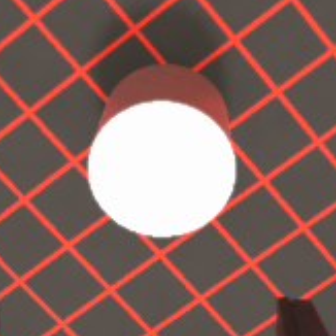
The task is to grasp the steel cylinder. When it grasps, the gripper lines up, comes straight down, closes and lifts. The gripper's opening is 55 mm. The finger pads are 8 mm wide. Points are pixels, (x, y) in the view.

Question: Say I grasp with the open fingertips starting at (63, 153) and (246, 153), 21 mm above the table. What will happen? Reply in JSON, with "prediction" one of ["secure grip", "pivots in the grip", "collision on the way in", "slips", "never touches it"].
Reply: {"prediction": "secure grip"}
